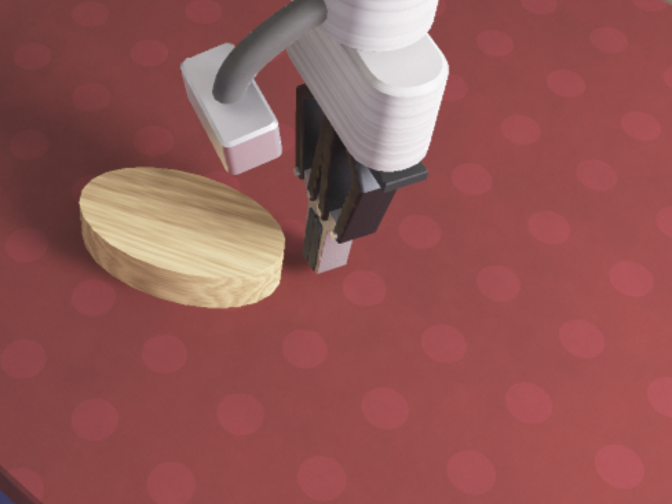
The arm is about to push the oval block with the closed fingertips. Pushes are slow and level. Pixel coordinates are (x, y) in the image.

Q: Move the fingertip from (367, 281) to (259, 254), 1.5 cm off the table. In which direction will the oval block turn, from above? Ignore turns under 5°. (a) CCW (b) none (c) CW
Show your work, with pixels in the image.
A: In the image, it goes mostly left.
The center of mass is at (180, 236).
The push's line passes through the center of mass.
Pushing left, through the center of mass, slides it with almost no turn.
Answer: b
